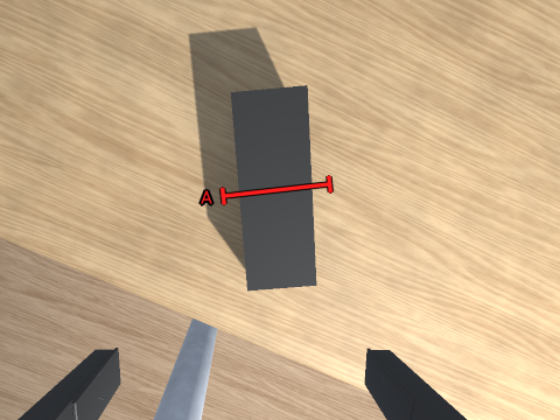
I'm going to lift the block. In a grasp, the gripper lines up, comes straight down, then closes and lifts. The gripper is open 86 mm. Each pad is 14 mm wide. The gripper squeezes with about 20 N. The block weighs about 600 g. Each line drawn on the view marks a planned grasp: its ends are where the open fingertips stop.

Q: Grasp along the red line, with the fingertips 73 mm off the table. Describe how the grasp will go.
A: The fingers miss it, and close on air.
